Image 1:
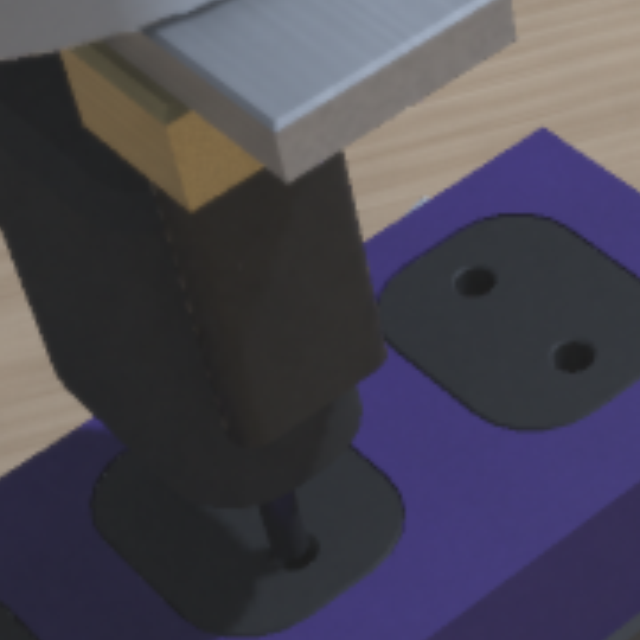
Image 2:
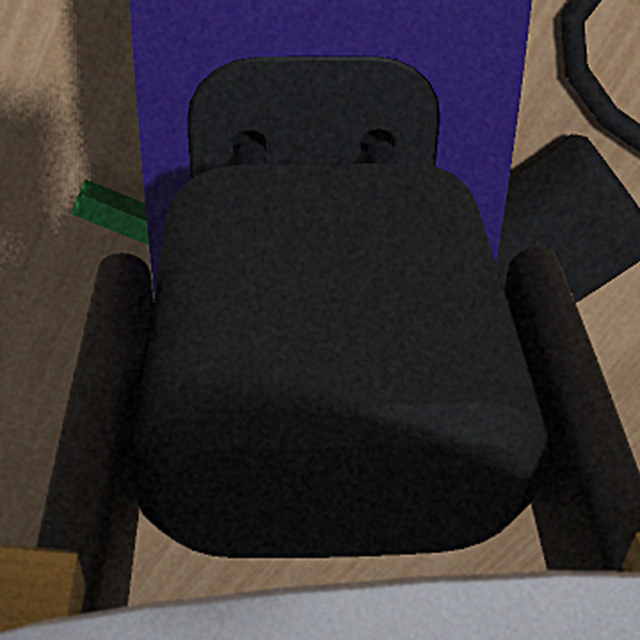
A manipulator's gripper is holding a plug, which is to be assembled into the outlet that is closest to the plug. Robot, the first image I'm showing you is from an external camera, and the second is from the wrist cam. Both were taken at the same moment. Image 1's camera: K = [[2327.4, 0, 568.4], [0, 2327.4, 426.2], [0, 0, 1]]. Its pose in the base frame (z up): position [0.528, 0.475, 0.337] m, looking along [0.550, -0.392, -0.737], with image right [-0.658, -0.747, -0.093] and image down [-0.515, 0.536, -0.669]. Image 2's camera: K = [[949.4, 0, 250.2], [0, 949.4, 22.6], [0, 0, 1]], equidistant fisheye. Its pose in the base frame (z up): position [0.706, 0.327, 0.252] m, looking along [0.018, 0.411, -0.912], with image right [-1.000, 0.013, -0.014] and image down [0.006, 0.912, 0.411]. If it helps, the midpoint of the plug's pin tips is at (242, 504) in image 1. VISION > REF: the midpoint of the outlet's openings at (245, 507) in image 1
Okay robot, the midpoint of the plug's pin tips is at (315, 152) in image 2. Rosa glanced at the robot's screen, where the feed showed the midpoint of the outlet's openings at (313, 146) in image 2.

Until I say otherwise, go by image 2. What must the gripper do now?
It's lined up and straight, so guide it straight in.

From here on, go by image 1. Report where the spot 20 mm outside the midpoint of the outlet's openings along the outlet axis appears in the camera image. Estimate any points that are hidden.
(210, 391)

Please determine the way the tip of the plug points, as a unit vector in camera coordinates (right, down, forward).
[0.10, 0.67, 0.74]

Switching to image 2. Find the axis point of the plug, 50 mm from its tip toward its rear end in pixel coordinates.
(335, 405)

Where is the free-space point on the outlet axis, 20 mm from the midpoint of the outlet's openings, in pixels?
(320, 226)

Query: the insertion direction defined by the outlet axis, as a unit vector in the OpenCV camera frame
[0.01, -0.41, 0.91]

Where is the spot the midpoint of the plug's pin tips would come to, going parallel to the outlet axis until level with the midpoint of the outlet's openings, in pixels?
(315, 148)

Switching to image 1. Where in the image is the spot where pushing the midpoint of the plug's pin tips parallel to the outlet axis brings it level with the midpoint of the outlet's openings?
(244, 510)

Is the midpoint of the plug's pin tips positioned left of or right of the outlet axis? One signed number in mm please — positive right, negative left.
-0.2
